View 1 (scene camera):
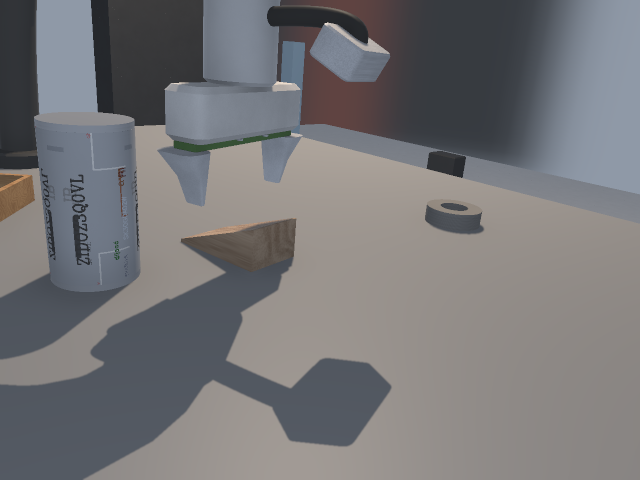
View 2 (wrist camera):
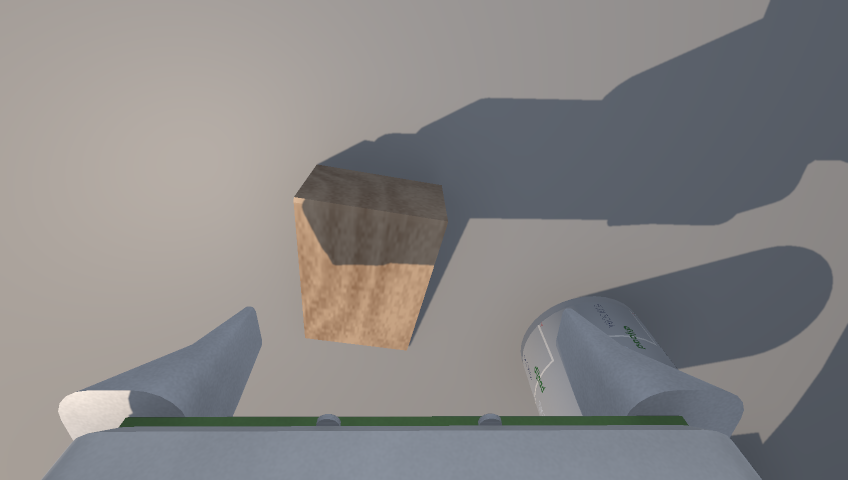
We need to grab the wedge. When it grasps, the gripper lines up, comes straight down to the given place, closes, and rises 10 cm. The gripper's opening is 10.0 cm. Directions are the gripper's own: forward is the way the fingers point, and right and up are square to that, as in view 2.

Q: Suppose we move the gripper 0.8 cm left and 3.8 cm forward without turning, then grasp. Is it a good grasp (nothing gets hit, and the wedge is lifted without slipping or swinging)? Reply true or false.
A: true
